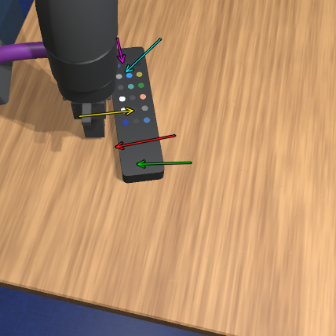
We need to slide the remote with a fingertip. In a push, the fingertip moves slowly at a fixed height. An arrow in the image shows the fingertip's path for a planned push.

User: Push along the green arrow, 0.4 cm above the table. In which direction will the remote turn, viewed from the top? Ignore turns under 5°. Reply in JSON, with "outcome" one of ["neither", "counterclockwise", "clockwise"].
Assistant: {"outcome": "clockwise"}
